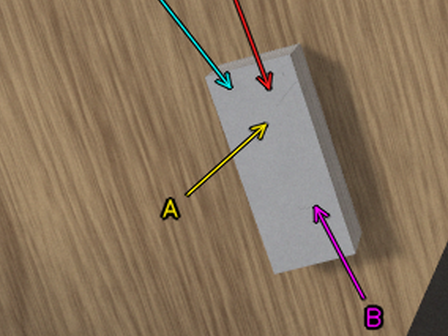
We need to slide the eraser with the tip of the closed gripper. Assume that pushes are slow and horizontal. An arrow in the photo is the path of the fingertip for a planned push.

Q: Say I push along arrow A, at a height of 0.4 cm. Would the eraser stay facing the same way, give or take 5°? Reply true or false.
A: false
